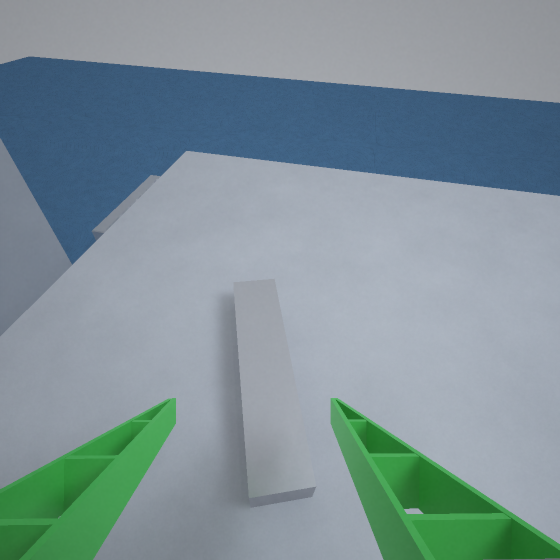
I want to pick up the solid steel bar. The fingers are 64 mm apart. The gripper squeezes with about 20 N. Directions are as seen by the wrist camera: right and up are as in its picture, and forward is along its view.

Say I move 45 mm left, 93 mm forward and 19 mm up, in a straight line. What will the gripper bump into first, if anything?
The solid steel bar

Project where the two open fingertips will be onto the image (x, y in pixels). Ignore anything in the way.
[153, 330] and [245, 331]
